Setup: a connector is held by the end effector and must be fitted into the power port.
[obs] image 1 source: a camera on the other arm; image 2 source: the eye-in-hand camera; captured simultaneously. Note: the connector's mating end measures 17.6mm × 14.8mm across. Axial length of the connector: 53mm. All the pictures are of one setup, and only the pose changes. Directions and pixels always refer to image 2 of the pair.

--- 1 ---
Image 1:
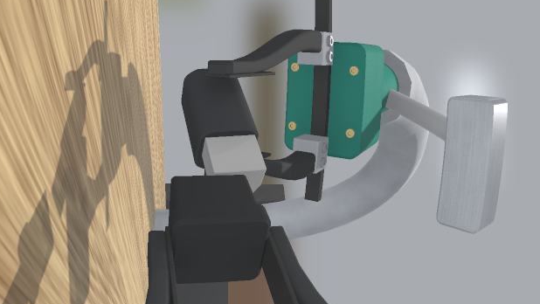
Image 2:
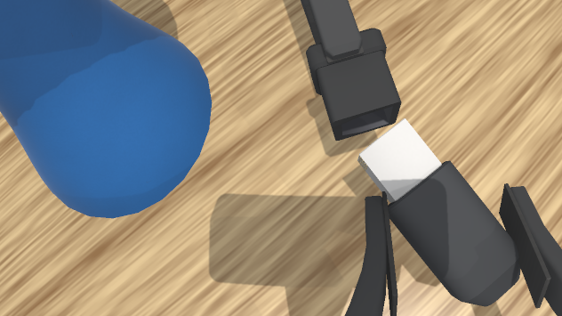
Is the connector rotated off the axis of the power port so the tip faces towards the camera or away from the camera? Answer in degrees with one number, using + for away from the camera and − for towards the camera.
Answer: -7
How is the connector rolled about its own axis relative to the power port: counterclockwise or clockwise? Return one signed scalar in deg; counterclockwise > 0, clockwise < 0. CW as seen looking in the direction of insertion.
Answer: 0
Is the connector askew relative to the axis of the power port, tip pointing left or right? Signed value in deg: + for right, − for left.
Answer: -20
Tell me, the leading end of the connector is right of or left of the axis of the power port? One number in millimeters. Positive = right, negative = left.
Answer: +1.8
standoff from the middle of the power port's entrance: 8.9 mm

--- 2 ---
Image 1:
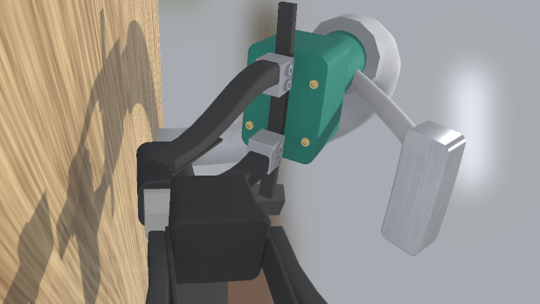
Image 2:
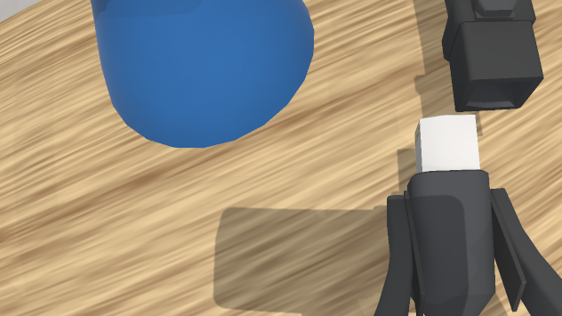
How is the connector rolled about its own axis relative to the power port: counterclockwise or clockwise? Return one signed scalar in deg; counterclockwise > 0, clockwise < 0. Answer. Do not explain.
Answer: -1
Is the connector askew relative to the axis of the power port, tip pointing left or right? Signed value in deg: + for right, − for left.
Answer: +1
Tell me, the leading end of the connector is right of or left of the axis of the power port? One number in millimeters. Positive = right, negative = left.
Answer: -16.3
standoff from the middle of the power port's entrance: 4.3 mm
